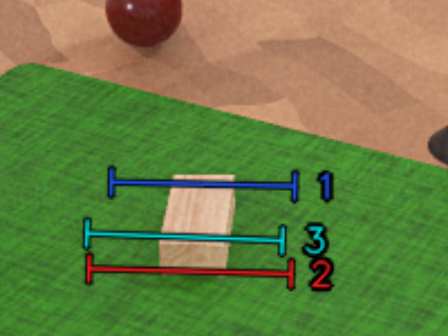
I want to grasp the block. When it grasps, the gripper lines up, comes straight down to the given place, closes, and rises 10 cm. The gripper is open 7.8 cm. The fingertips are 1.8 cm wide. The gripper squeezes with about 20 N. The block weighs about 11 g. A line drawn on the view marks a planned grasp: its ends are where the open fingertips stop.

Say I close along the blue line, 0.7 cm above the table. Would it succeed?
Yes
